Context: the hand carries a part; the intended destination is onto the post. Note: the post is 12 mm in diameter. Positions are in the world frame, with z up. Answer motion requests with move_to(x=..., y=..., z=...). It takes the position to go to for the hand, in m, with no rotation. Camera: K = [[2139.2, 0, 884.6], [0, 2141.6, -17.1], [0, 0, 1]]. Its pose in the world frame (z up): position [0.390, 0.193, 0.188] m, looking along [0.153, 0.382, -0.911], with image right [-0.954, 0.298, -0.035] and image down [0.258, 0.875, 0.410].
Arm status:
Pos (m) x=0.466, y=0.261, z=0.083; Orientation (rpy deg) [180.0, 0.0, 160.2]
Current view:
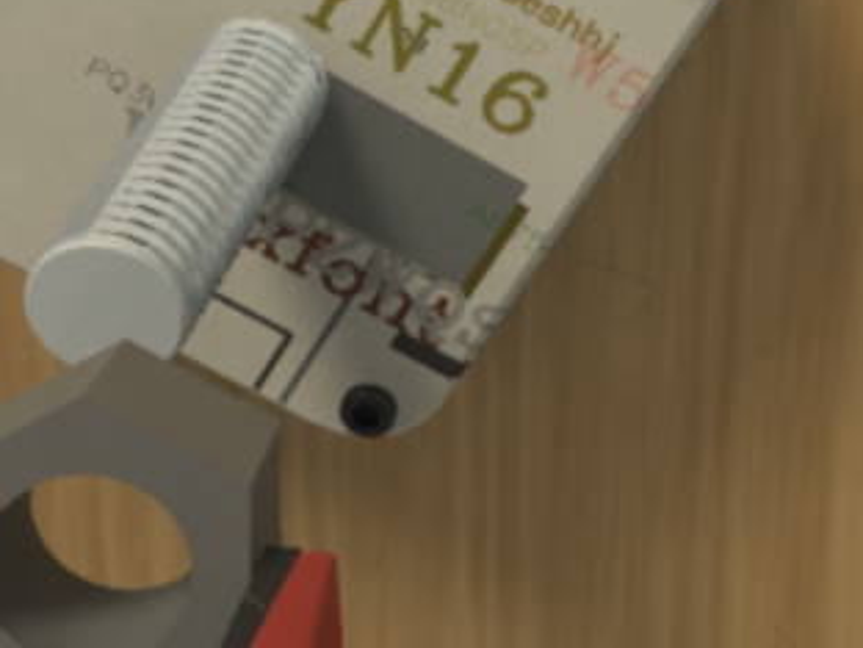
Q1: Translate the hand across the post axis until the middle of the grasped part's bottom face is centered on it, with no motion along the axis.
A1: move_to(x=0.471, y=0.255, z=0.083)
